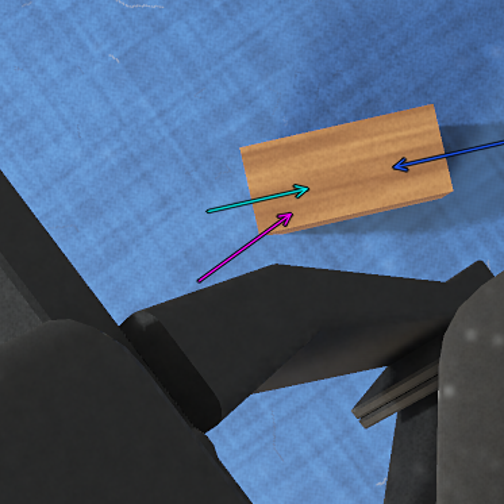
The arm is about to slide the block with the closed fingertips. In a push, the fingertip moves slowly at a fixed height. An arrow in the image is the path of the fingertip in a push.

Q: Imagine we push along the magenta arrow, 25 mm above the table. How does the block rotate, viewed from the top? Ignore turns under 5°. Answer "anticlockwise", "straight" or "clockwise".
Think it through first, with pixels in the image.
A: The push goes from (199, 280) to (290, 214).
In the image, it goes mostly right.
The center of mass is at (350, 175).
The push's line passes through the center of mass.
Pushing right, through the center of mass, slides it with almost no turn.
Answer: straight
